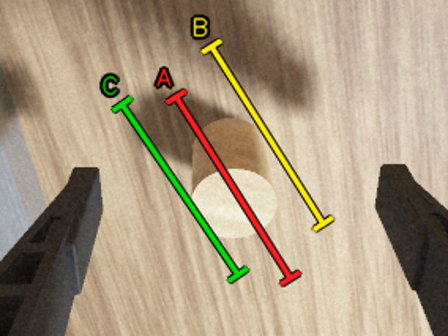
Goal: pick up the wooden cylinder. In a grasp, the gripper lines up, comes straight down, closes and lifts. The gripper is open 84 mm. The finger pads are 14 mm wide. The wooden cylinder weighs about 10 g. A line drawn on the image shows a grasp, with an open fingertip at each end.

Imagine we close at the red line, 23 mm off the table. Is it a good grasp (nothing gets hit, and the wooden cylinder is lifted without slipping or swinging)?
Yes.
